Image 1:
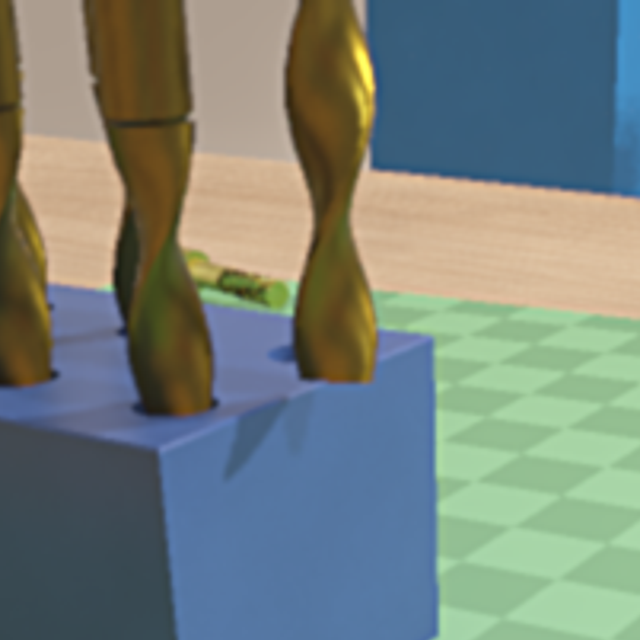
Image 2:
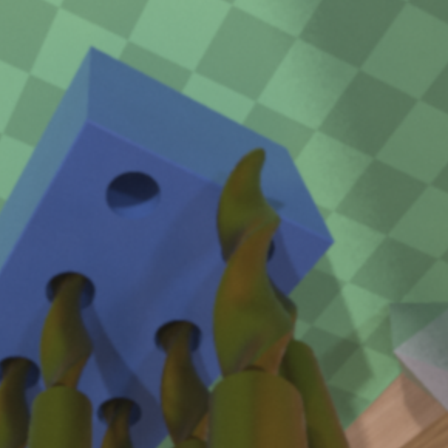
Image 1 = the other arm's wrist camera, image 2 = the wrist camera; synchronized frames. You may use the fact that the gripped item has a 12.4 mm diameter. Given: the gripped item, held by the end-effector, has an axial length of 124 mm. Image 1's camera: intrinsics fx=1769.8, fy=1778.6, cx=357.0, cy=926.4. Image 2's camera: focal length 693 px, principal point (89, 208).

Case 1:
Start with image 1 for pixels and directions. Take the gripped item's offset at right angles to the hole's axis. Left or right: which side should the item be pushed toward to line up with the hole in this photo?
left

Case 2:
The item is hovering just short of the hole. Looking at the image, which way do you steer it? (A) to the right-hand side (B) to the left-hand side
B

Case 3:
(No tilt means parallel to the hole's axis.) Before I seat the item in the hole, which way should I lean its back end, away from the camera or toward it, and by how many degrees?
Toward the camera, by 9 degrees.

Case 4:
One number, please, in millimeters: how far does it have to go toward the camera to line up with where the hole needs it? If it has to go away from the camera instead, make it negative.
-26 mm
